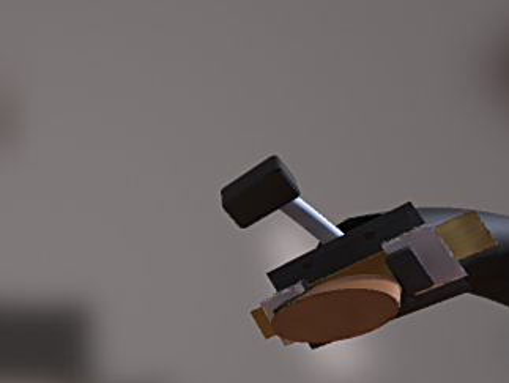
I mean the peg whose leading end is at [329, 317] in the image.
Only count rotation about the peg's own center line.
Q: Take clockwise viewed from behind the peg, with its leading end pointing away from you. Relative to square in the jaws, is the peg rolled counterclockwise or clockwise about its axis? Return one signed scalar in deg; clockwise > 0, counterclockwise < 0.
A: -12
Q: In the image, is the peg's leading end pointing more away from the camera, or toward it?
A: toward
